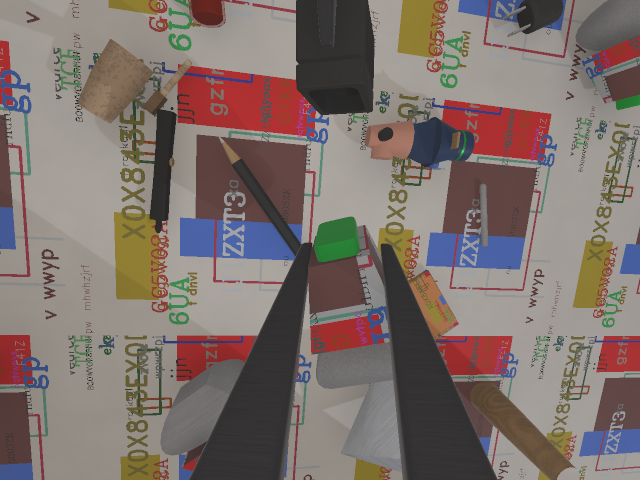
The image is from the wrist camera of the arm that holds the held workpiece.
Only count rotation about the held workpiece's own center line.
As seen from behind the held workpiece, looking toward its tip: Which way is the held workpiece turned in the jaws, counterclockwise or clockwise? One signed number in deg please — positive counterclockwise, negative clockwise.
0
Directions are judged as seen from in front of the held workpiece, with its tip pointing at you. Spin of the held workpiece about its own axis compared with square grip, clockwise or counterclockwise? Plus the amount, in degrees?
0°
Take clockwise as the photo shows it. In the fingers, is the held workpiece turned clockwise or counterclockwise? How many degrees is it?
0°
